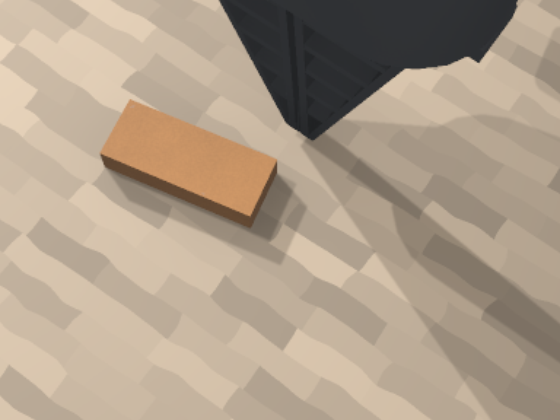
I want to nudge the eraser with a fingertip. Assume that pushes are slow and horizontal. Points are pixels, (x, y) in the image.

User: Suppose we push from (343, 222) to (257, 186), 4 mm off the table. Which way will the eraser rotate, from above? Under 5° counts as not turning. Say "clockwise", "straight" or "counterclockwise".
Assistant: straight
